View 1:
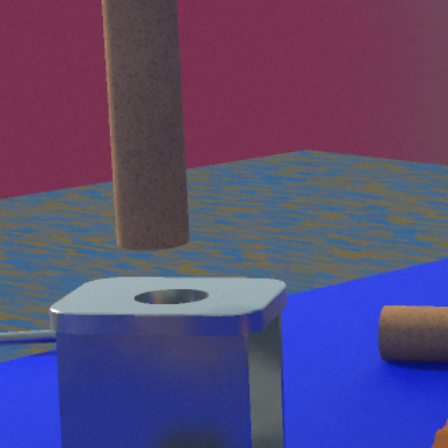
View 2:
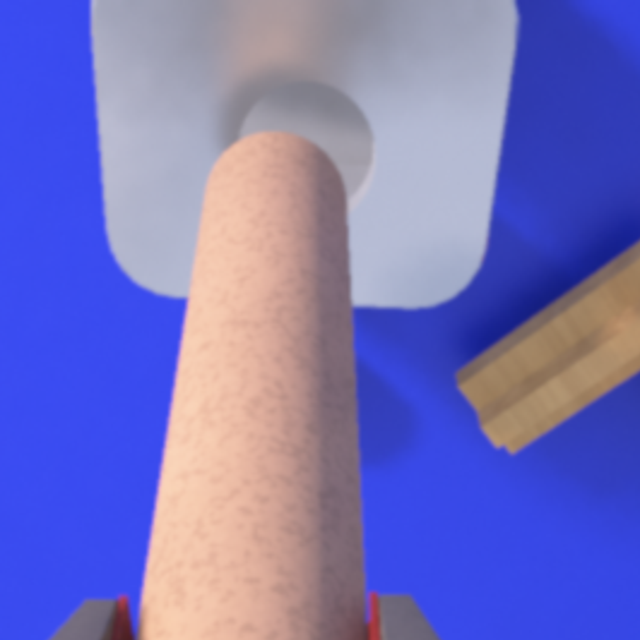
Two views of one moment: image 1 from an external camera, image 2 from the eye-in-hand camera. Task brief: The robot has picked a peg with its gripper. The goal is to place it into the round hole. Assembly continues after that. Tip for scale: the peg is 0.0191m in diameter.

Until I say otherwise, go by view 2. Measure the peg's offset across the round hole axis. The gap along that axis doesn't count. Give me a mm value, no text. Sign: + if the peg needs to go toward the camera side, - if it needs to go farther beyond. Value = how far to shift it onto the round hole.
1.7

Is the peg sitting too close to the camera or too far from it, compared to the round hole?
Too far

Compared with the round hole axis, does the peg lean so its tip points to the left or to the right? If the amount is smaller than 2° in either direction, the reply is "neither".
neither

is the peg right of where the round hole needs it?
no

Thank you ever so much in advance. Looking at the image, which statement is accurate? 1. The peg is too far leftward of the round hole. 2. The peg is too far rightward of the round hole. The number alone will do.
1

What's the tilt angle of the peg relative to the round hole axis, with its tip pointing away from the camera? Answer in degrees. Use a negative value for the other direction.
-4

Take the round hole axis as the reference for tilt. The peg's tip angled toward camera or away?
toward
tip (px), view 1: (153, 241)
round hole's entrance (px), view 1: (171, 296)
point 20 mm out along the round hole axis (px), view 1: (168, 223)
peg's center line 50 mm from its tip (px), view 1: (142, 55)
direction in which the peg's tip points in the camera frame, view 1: [0.01, 0.97, 0.24]
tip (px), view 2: (276, 206)
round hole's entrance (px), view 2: (306, 158)
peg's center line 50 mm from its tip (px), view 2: (265, 406)
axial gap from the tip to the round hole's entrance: 15.2 mm
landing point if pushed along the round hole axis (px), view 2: (278, 168)
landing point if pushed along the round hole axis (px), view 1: (155, 297)

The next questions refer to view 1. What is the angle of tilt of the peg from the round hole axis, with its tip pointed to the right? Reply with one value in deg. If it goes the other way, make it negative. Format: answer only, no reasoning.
+1
